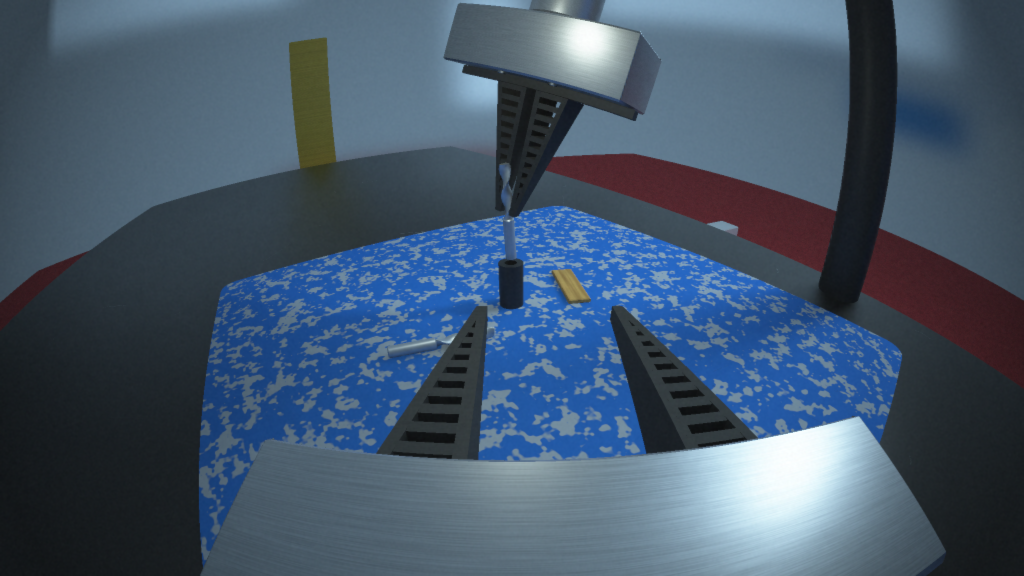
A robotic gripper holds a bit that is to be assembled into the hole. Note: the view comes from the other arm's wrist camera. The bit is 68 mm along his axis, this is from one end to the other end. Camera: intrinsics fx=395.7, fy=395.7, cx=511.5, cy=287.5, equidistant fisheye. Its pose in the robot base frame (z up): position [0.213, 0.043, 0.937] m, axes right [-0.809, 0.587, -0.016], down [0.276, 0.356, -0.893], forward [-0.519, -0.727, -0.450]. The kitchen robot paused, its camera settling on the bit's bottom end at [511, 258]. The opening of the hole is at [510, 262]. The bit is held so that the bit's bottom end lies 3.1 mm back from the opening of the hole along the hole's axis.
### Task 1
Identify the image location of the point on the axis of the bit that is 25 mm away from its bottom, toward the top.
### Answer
[508, 225]

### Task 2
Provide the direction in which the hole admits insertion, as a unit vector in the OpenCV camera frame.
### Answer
[0.02, 0.89, 0.45]

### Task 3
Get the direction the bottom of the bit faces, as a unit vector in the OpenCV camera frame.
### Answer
[0.06, 0.83, 0.55]

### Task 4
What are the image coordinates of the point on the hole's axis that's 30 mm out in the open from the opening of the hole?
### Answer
[510, 221]

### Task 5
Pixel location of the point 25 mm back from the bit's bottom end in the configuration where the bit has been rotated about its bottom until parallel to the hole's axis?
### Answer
[510, 223]

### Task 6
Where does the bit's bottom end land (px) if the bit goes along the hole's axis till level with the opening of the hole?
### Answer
[511, 262]

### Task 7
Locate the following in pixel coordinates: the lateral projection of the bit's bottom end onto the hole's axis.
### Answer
[510, 258]

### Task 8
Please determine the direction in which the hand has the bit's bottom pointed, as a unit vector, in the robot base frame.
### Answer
[-0.11, -0.07, -0.99]

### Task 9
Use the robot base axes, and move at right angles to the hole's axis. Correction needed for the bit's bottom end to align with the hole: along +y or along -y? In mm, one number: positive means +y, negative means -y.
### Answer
0.1

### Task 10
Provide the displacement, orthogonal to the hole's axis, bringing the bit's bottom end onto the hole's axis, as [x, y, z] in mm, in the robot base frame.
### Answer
[0.5, 0.1, 0.0]

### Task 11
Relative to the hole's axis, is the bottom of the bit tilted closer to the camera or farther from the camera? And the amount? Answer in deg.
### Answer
7° farther

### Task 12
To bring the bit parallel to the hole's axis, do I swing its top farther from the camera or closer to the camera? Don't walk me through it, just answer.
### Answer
Farther

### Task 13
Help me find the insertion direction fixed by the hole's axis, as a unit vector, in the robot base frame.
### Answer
[0.00, 0.00, -1.00]

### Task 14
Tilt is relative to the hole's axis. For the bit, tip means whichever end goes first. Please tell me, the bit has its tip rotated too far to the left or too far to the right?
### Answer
Too far to the right.

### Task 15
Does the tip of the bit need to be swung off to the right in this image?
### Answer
No.

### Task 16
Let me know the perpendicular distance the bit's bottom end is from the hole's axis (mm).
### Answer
0.6
